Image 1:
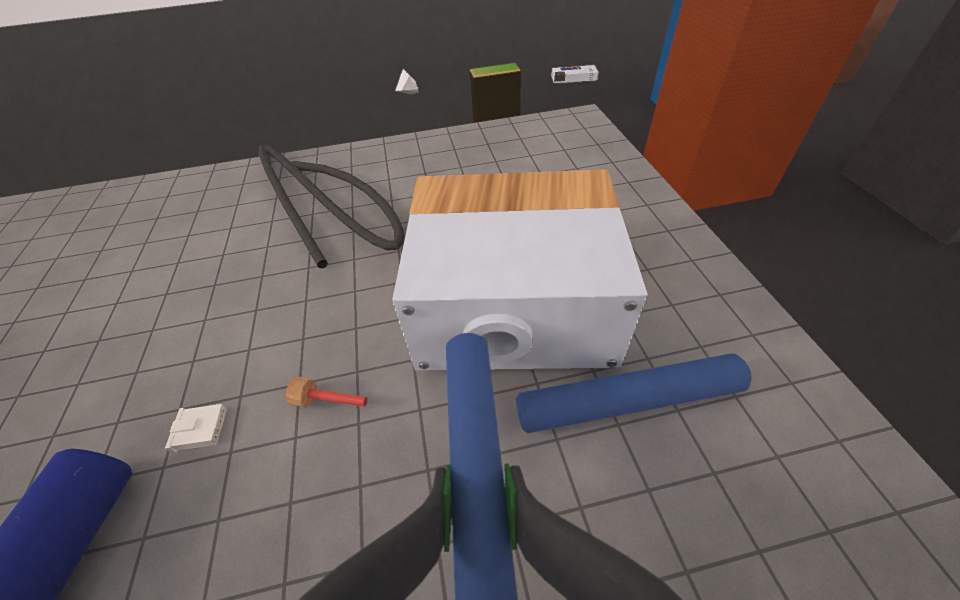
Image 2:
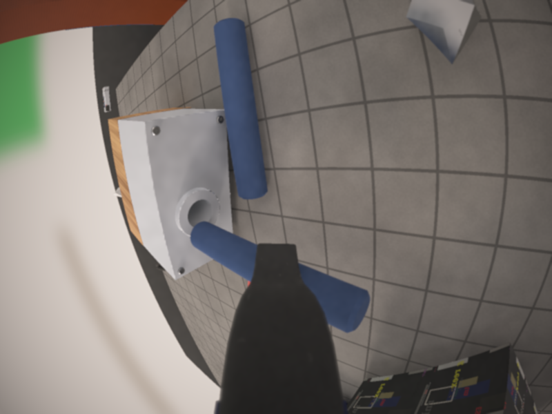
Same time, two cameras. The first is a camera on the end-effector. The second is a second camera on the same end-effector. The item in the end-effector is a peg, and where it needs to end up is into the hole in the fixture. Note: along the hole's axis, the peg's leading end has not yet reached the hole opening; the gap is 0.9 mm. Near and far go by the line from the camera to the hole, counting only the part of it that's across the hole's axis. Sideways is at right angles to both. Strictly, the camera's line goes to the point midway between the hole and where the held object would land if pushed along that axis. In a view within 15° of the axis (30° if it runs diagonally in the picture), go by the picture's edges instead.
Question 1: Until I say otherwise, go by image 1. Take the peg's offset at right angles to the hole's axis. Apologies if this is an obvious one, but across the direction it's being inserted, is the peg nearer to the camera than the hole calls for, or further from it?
nearer
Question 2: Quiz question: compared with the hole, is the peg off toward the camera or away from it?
Toward it
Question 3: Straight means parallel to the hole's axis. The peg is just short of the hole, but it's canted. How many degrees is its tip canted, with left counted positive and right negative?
+6°
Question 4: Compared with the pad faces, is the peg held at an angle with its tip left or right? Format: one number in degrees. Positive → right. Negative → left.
-3
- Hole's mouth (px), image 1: [497, 343]
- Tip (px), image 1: [466, 343]
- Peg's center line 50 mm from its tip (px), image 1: [475, 461]
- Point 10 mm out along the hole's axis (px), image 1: [497, 364]
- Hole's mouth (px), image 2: [200, 213]
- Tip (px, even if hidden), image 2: [201, 234]
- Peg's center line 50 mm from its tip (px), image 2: [258, 265]
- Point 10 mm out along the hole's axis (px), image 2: [210, 219]
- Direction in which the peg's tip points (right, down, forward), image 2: [-0.74, -0.21, 0.63]
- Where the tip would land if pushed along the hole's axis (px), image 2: [200, 233]
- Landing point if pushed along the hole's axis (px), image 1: [466, 341]
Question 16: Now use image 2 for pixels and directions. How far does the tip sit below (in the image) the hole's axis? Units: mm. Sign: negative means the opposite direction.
10.2
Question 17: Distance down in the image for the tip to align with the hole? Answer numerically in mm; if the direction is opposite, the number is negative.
-10.2
